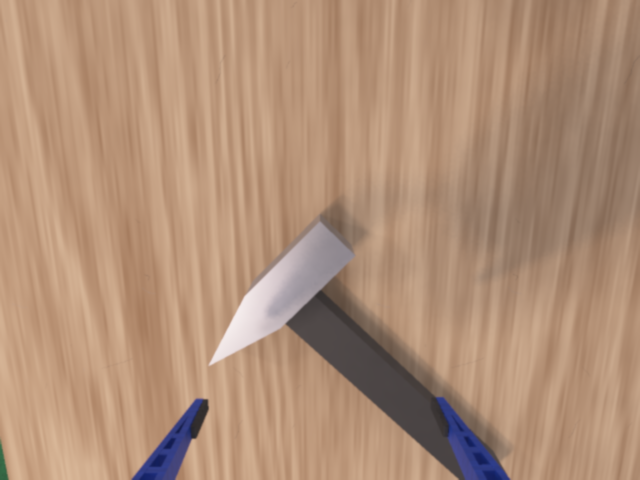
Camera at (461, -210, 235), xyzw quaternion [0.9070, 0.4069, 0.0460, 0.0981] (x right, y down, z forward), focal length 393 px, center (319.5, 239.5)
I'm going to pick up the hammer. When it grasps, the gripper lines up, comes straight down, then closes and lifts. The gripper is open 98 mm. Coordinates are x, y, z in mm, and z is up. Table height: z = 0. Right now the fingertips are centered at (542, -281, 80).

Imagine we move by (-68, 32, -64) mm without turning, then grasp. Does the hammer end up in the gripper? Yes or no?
No

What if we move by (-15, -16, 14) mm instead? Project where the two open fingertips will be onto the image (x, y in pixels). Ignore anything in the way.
(145, 424) and (387, 422)

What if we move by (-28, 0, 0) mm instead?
(162, 361) and (390, 359)

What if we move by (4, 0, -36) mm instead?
(232, 367) and (416, 366)

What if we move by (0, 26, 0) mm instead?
(250, 368) and (477, 367)

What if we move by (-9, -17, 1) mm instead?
(167, 414) and (389, 413)
